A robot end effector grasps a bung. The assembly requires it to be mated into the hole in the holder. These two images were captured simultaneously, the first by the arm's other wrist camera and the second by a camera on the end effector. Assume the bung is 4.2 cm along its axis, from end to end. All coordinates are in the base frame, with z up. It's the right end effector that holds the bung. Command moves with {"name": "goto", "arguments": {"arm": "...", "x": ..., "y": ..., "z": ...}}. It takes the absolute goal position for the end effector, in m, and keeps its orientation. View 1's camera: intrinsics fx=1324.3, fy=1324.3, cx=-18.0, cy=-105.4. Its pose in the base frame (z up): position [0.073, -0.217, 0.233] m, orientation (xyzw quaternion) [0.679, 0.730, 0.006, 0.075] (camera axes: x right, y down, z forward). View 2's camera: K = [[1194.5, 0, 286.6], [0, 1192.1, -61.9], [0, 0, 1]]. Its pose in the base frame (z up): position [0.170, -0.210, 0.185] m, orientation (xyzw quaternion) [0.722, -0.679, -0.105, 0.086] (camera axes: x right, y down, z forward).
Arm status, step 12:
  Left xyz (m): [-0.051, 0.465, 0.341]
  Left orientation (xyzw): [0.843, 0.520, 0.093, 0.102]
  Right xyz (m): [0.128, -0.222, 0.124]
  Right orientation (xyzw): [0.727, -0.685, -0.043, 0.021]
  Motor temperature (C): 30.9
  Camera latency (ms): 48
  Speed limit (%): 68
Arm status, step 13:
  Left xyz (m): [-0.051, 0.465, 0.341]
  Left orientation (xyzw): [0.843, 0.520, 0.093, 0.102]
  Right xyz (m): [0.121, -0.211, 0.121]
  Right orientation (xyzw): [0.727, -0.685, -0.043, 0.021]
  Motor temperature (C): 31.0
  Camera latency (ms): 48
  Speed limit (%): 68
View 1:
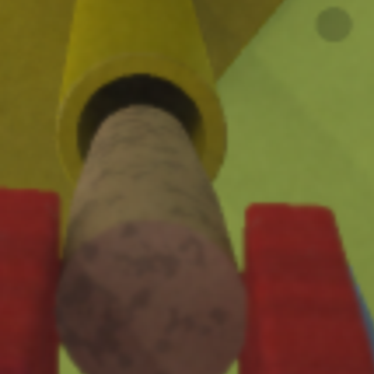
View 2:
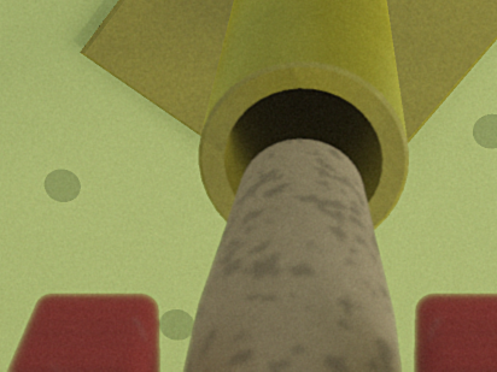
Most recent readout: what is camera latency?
48 ms
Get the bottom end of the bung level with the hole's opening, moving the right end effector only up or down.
{"name": "goto", "arguments": {"arm": "right", "x": 0.121, "y": -0.211, "z": 0.114}}
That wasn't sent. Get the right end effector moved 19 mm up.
{"name": "goto", "arguments": {"arm": "right", "x": 0.121, "y": -0.211, "z": 0.140}}
